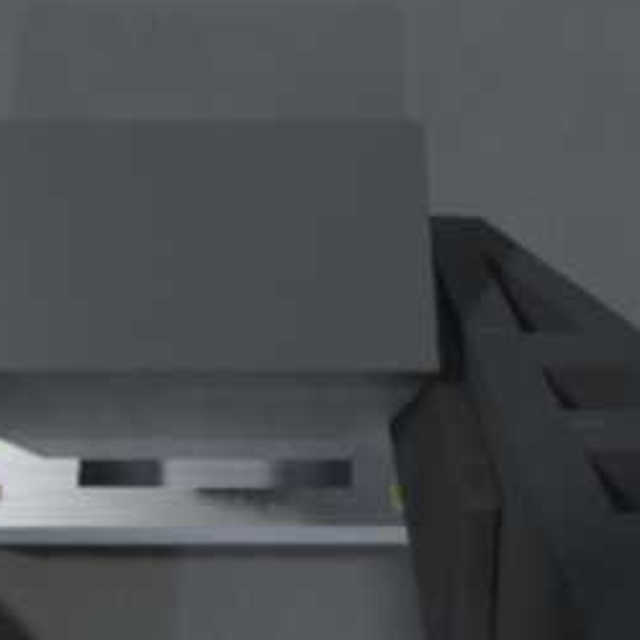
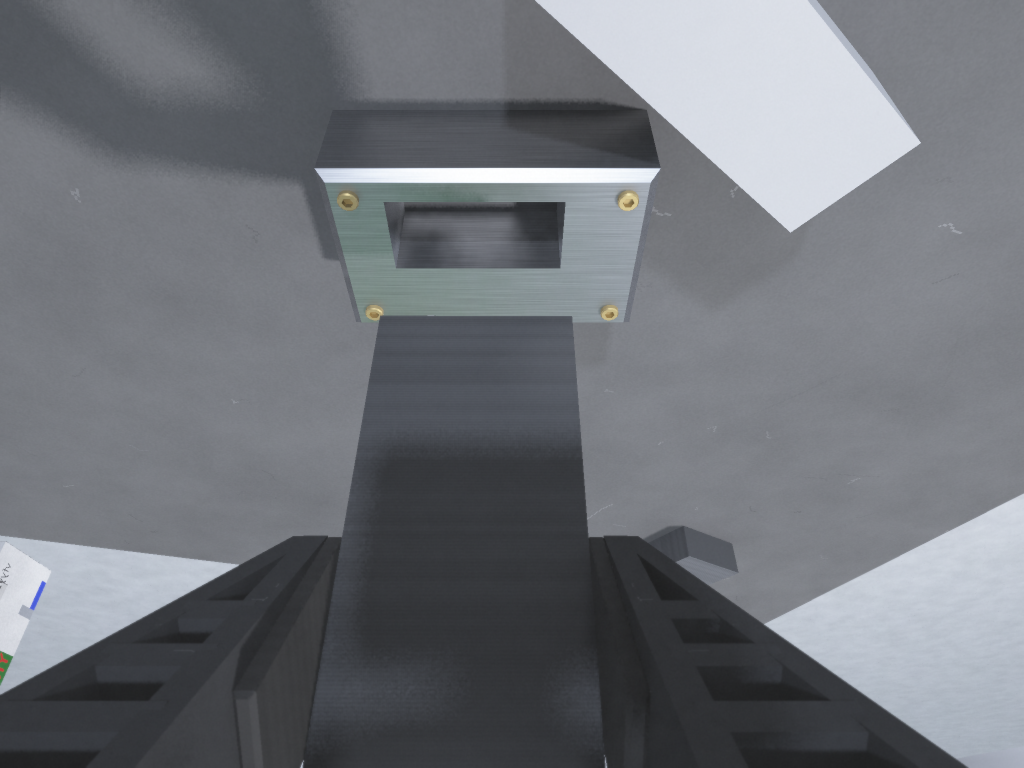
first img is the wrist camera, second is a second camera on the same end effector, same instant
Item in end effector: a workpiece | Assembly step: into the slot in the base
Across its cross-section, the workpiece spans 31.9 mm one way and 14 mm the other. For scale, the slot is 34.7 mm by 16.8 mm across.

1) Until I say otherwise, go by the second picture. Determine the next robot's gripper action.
Shift the workpiece 1 mm left. Then guide it straight in.

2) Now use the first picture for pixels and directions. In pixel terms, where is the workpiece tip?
[197, 388]

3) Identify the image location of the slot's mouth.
[215, 415]

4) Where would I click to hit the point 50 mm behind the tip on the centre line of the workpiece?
[167, 300]

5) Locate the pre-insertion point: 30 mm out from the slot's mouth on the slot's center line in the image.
[207, 387]

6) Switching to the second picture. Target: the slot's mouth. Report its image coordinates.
[476, 236]

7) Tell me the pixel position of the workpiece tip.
[477, 343]

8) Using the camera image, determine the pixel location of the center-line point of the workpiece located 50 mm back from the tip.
[464, 637]

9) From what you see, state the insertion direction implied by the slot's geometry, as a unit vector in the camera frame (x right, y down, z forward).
[0.00, -0.79, 0.61]

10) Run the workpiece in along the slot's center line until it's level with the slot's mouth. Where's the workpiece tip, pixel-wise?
[482, 237]

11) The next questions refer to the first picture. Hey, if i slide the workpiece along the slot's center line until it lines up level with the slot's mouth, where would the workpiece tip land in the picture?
[206, 414]
